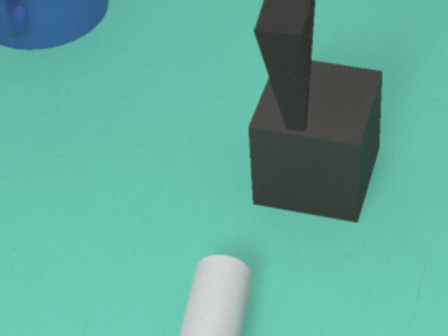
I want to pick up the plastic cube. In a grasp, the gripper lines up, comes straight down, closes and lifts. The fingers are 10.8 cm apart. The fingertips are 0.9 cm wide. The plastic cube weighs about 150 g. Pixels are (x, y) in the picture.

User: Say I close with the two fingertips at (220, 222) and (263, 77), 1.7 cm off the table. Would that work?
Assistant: No.
